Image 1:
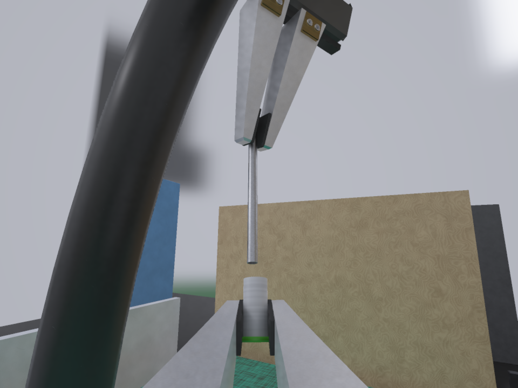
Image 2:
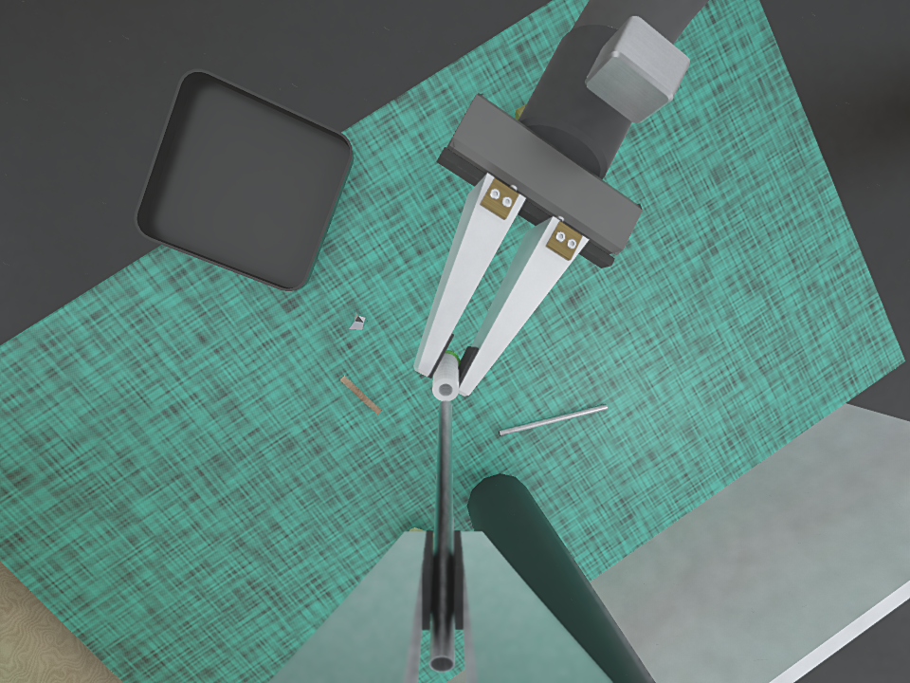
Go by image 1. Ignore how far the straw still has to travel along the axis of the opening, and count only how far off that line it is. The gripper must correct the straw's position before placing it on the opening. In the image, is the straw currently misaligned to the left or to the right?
To the left
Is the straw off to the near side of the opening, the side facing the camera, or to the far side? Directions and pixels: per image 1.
far
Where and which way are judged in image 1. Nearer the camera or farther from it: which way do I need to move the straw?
Nearer the camera.
